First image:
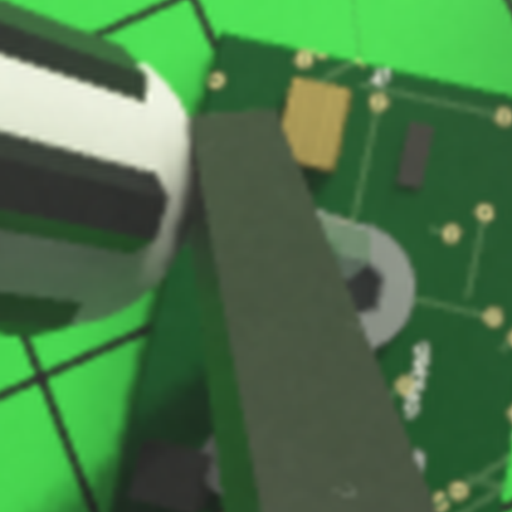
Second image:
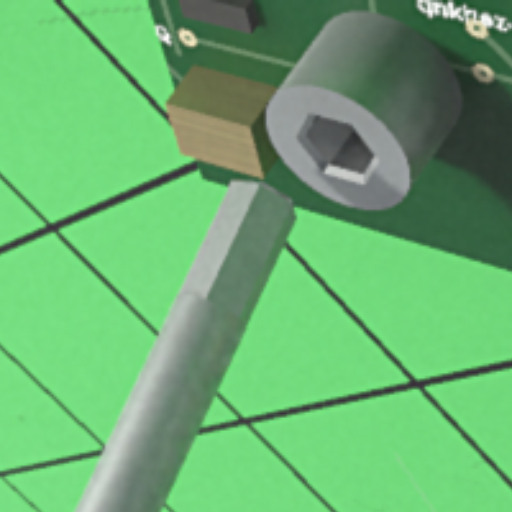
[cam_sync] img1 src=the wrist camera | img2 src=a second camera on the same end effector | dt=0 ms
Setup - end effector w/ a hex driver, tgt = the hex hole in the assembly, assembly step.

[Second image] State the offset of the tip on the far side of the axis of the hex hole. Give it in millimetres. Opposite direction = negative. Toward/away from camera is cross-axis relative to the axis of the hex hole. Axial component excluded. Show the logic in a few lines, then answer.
Tip at [266, 195], hex hole at [337, 149]
Gap along the axis ≈ 5.2 mm
Pushed straight in, it lands at [301, 147]
Its miss has a component of 19.5 px to the far side
Scale that way ≈ 7.47 px/mm
Offset = 19.5 / 7.47 = 2.6 mm
=> 2.6
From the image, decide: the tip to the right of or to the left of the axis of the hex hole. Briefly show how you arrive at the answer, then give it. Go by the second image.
Tip at [266, 195], hex hole at [337, 149]
Gap along the axis ≈ 5.2 mm
Pushed straight in, it lands at [301, 147]
Its miss has a component of 30.1 px left
Scale that way ≈ 13.15 px/mm
Offset = 30.1 / 13.15 = 2.3 mm
=> Left
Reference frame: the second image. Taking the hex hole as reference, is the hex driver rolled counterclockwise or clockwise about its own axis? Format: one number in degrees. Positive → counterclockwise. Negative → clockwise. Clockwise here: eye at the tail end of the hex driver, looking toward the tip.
17
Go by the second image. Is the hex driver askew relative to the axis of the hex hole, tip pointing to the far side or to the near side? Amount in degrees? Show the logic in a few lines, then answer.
If it were straight, the hex driver would be seen about 58° from end-on
It's seen about 72° from end-on
Its tail end leans 72 - 58 = 14° to the far side, so its tip points to the near side
=> 14 degrees to the near side
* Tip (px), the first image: [346, 249]
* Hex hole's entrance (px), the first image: [351, 286]
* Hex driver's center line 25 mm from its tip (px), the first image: [251, 226]
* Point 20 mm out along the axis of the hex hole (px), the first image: [340, 282]
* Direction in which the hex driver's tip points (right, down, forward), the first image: [0.39, 0.26, 0.88]
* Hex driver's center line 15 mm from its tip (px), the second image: [183, 371]
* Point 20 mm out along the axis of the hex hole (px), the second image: [199, 342]
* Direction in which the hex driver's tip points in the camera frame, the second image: [0.42, -0.90, 0.09]
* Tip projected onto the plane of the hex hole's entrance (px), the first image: [349, 251]
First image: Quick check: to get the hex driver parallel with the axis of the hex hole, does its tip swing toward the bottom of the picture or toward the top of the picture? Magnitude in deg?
2 degrees up
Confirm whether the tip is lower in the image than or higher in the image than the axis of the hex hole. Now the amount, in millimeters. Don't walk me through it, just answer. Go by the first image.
3.5 mm higher
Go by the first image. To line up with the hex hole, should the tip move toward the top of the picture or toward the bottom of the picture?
Down
